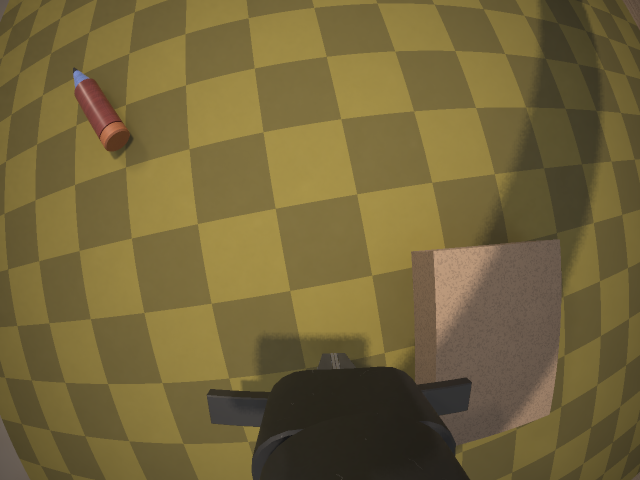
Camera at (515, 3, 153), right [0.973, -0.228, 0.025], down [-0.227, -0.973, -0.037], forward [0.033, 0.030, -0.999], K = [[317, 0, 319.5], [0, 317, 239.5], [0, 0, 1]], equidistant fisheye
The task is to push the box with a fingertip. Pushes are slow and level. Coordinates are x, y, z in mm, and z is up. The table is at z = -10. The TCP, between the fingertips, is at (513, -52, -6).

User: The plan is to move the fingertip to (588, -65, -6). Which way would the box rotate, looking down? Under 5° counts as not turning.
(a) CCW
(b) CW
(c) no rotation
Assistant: c

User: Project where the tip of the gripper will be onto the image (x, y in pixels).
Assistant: (467, 339)

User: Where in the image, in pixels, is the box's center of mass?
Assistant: (489, 340)

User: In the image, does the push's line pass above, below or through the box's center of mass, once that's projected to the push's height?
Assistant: Through it
